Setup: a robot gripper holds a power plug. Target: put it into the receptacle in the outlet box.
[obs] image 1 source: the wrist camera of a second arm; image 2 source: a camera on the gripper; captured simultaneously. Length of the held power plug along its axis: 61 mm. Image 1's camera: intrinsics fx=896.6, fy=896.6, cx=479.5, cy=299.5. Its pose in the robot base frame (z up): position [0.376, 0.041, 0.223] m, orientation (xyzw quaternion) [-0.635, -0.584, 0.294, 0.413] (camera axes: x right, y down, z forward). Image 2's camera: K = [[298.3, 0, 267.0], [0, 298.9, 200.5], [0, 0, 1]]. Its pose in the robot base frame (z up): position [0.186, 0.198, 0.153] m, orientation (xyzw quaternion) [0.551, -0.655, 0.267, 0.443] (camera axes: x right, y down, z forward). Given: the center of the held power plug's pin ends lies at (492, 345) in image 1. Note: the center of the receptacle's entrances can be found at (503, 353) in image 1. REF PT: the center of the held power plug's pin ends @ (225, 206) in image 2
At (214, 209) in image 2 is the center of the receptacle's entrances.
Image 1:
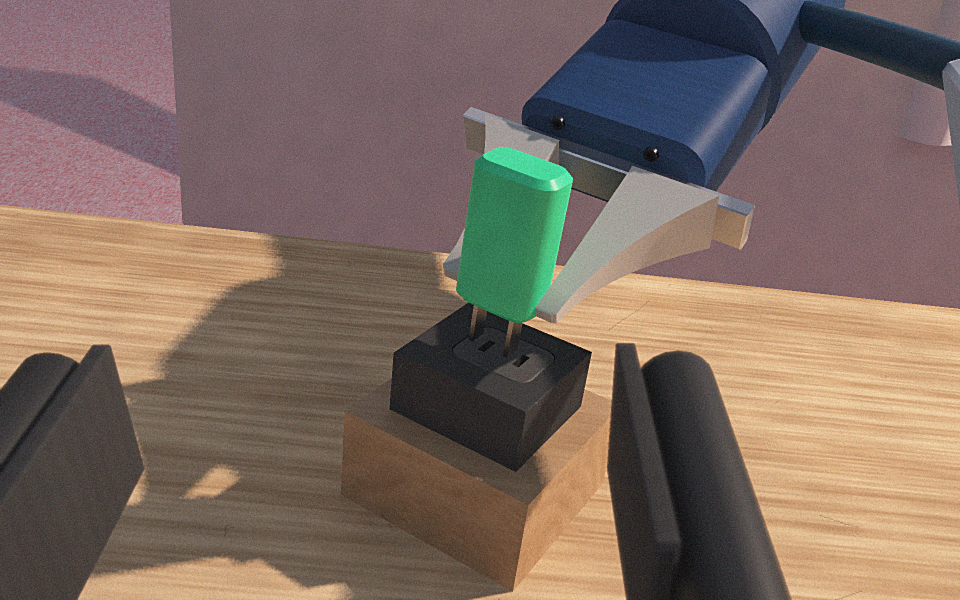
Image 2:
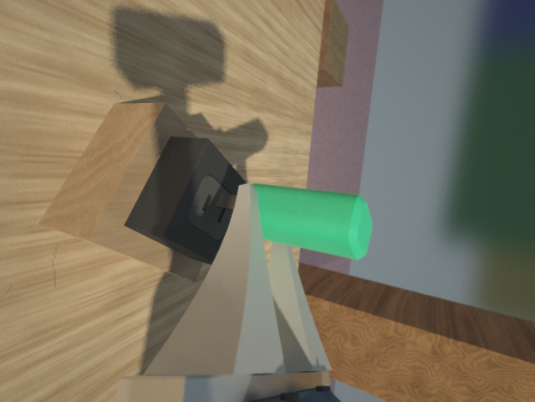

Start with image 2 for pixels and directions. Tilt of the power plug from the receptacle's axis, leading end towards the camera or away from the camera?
Away

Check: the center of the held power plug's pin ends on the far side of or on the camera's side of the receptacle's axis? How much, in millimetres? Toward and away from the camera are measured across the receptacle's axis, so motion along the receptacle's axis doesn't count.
Far side, 3.5 mm

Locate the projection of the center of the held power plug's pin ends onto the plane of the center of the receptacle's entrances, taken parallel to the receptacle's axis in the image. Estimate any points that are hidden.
(220, 205)

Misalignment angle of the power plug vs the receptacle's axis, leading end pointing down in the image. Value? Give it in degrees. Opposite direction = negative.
1

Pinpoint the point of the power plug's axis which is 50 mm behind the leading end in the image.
(334, 224)

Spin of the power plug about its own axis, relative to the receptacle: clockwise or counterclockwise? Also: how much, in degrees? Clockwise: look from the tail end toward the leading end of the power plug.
0°

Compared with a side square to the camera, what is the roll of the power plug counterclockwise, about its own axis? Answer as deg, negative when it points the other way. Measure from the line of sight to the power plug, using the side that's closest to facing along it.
-20

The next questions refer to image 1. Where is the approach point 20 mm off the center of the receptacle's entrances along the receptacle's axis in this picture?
(511, 298)

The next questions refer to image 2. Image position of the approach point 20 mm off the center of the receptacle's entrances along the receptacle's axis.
(253, 216)

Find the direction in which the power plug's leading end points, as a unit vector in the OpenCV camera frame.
[-0.86, -0.12, 0.49]

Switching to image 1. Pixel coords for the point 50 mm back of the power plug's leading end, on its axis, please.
(518, 199)

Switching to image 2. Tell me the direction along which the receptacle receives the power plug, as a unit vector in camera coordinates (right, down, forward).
[-0.87, -0.14, 0.47]

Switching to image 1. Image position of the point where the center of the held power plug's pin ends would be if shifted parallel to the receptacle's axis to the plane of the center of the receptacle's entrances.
(491, 354)

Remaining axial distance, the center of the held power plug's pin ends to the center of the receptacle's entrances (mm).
3.2 mm

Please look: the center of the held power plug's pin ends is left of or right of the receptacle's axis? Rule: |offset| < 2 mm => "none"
Left
